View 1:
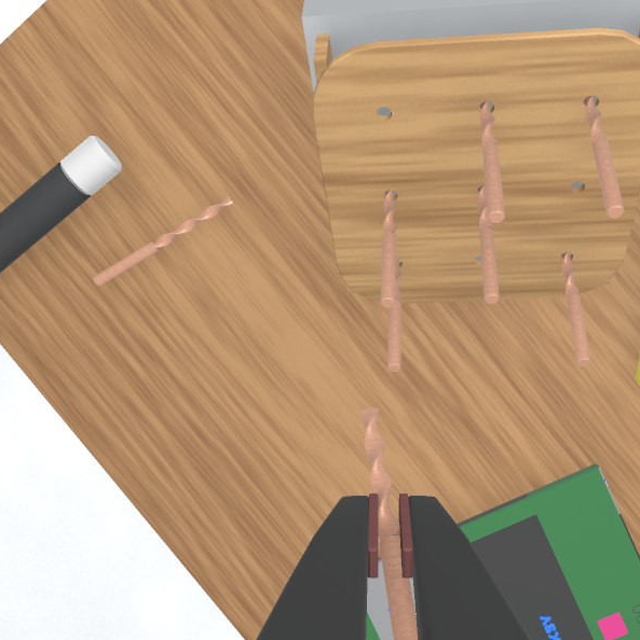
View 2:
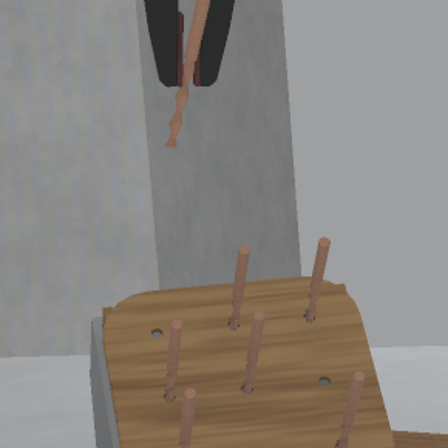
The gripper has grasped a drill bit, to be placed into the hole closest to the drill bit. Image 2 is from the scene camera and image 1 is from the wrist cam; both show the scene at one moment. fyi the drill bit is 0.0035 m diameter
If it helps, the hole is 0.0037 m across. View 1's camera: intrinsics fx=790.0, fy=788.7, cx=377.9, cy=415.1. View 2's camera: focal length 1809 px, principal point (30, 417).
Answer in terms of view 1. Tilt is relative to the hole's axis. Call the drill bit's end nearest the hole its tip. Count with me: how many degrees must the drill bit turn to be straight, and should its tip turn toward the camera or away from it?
12 degrees, toward the camera.
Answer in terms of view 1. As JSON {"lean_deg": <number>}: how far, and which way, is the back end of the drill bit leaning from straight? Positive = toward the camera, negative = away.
{"lean_deg": 12}
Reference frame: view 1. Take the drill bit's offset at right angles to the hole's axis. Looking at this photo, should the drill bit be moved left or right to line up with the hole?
It should be moved right.
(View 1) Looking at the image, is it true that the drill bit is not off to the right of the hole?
Yes
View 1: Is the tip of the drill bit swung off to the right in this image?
No.
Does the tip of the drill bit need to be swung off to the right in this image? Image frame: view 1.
Yes.
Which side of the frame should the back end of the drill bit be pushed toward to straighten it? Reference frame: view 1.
Left
